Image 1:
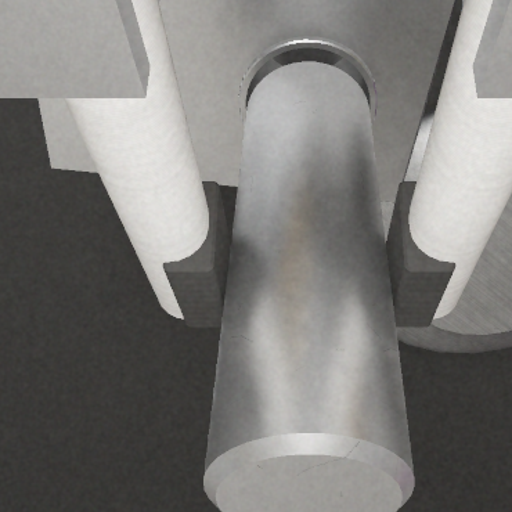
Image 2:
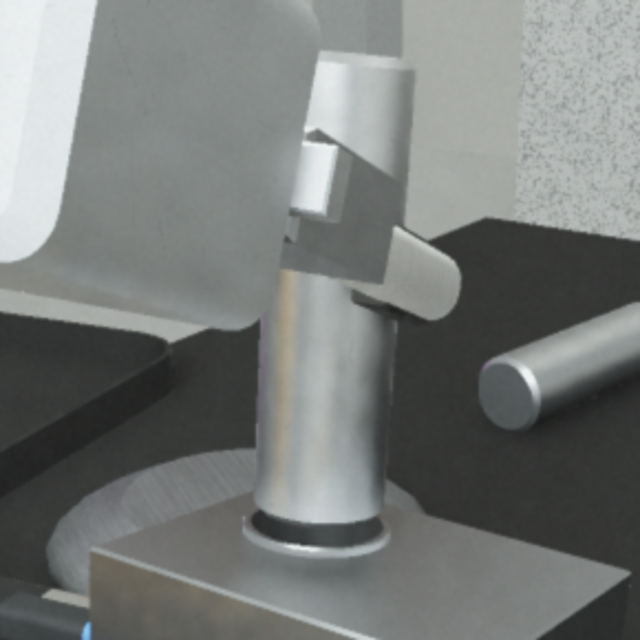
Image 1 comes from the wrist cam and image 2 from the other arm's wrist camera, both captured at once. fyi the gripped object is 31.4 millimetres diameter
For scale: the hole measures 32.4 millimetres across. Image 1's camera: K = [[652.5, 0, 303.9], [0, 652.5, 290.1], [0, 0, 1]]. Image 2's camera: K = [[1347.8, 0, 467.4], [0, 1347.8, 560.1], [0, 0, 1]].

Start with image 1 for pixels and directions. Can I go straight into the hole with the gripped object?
Yes. It's lined up and straight, so push it straight in.
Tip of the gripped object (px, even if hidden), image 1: (308,115)
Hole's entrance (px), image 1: (308,107)
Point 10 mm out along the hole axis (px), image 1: (308,128)
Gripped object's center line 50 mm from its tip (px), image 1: (308,248)
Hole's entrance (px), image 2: (317,522)
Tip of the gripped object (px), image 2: (318,509)
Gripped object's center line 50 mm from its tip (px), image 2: (330,304)
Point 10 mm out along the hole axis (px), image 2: (319,484)
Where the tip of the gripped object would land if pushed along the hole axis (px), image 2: (317,522)
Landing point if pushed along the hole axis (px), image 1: (307,107)
